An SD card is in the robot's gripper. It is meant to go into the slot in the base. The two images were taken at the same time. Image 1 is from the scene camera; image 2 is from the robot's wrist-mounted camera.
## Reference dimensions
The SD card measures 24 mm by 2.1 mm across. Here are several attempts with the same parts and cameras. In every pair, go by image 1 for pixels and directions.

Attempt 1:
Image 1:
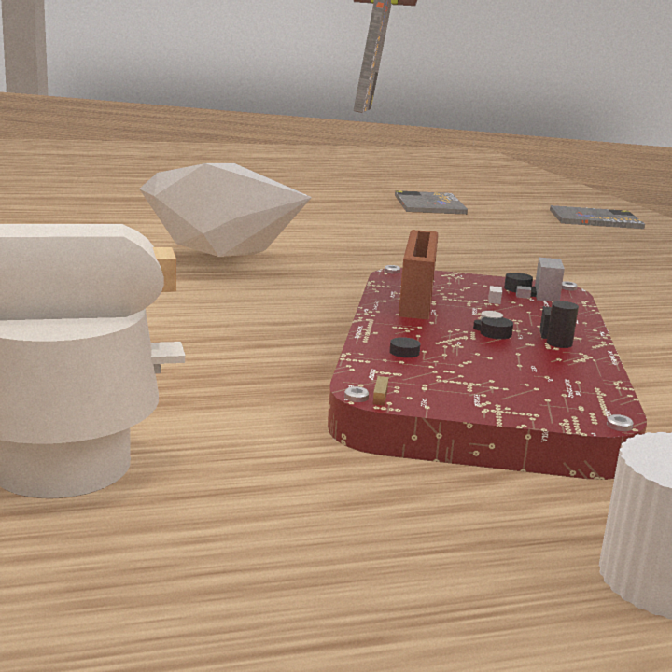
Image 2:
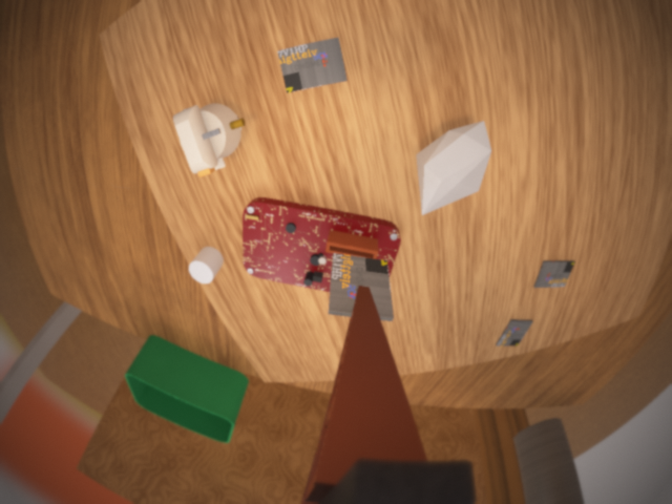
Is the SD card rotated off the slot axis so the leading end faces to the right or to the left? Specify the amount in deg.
Left, 7.0 degrees
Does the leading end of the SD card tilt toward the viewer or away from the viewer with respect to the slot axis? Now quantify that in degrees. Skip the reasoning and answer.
Toward, 3.5 degrees
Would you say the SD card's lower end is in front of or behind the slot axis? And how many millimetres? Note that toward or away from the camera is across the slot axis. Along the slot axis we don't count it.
Behind, 3 mm
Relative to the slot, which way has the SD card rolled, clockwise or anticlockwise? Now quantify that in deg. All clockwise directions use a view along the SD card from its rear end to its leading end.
Anticlockwise, 0.5 degrees
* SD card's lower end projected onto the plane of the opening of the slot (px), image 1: (353, 235)
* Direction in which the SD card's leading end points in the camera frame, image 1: [-0.19, 0.94, 0.28]

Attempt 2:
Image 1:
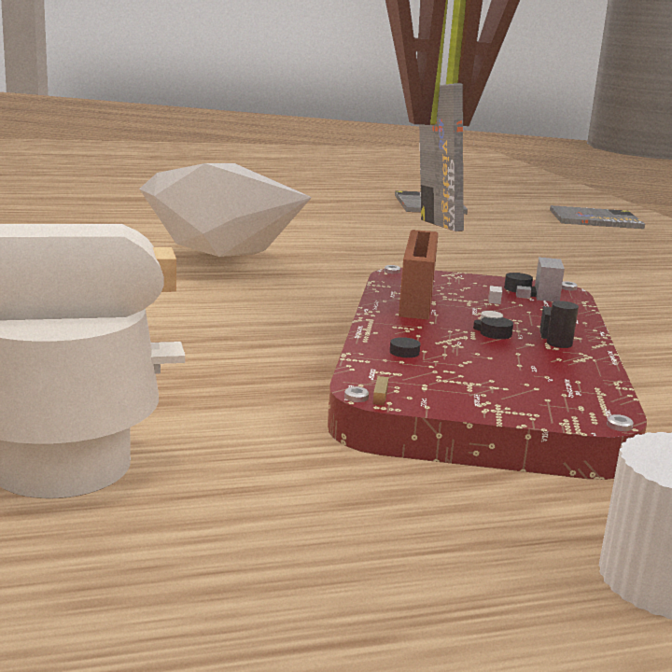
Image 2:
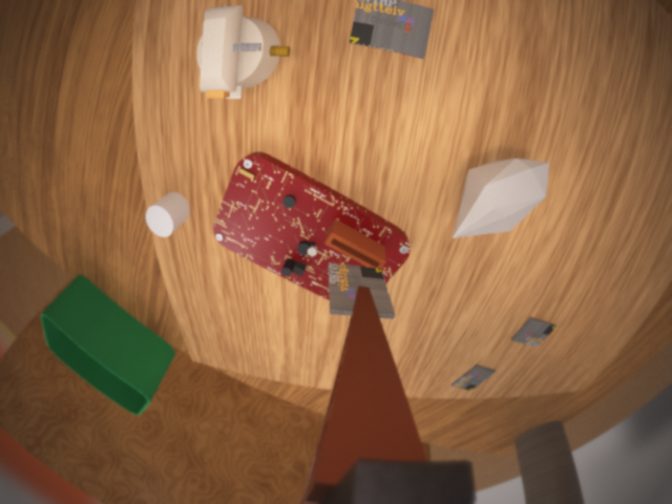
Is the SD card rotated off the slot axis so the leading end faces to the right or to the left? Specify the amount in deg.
Right, 6.5 degrees
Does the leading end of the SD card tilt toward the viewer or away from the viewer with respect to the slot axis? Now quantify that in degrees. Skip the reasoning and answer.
Toward, 5.1 degrees
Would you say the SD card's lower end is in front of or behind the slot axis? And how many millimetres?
Behind, 2 mm
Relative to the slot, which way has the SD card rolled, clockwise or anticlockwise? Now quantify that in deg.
Anticlockwise, 20.7 degrees
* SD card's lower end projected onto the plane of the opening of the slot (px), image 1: (439, 243)
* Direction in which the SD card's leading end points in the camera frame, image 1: [0.04, 0.97, 0.24]

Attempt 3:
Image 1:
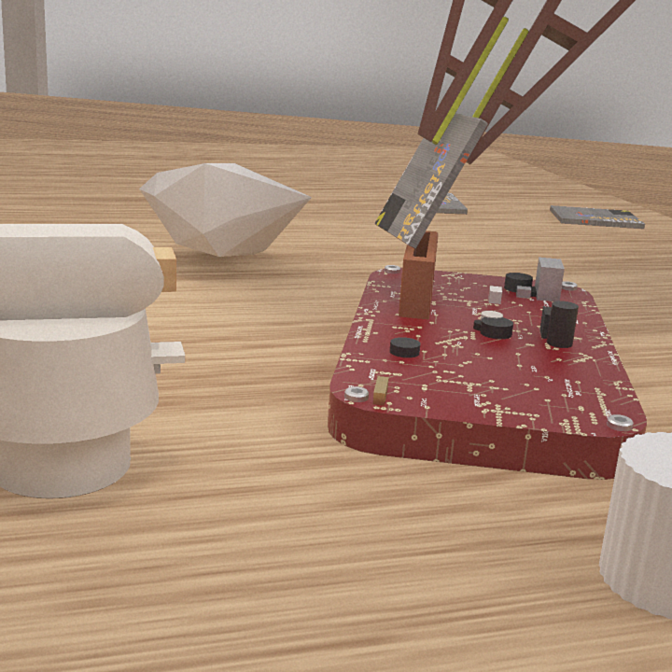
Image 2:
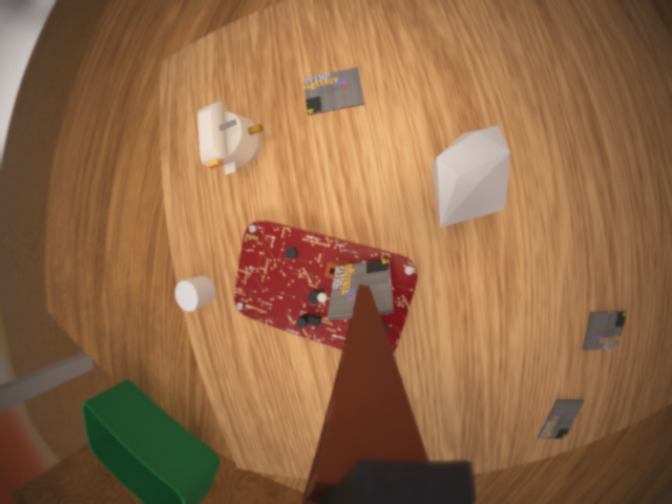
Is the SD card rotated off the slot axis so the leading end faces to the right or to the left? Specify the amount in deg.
Left, 25.1 degrees
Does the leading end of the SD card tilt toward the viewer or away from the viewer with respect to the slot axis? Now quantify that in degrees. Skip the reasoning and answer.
Toward, 12.7 degrees
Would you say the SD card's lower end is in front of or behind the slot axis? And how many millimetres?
Behind, 2 mm
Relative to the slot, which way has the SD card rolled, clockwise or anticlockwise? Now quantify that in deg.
Anticlockwise, 23.2 degrees
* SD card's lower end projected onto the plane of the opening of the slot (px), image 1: (393, 239)
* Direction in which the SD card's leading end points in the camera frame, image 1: [-0.49, 0.86, 0.14]

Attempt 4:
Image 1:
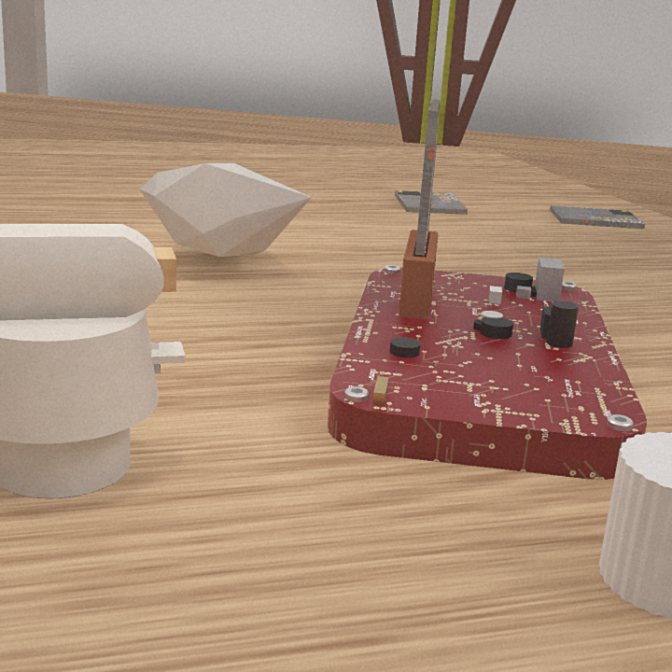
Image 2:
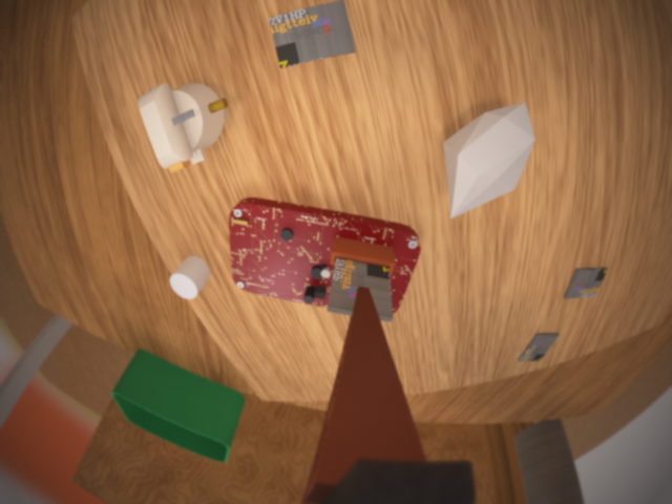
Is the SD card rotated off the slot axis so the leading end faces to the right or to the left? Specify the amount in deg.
0.0 degrees
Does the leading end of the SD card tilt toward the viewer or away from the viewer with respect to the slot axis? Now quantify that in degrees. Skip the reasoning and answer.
0.0 degrees
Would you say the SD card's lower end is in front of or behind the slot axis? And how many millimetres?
0 mm
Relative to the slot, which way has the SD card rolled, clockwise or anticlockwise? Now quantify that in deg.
0.0 degrees
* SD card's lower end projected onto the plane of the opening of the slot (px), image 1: (422, 243)
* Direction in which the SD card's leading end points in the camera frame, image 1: [-0.06, 0.94, 0.34]

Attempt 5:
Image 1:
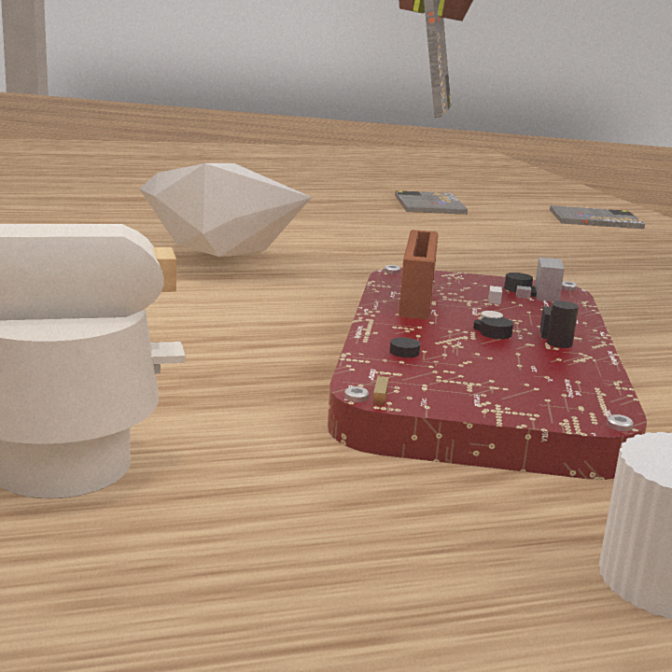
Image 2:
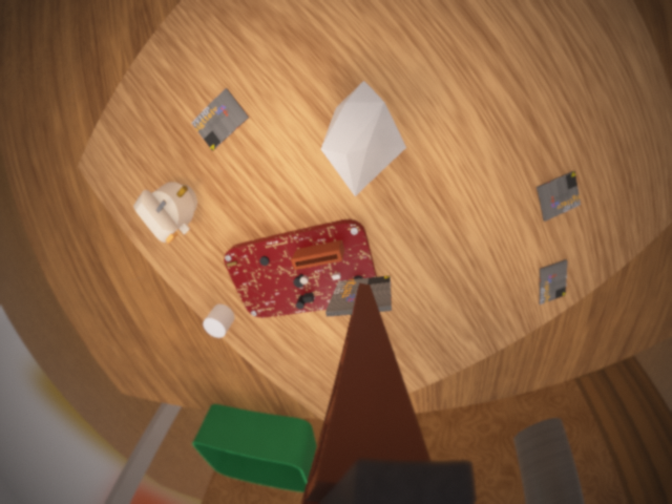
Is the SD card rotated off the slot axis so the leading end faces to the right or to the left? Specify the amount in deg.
Right, 10.7 degrees
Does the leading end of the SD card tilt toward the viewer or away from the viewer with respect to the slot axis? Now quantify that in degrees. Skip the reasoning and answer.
Toward, 0.7 degrees
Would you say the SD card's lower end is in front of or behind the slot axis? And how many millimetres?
Behind, 28 mm
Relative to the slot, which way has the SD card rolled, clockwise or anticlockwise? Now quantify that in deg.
Clockwise, 3.9 degrees
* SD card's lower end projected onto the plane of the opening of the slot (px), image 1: (432, 219)
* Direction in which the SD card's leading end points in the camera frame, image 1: [0.12, 0.94, 0.30]
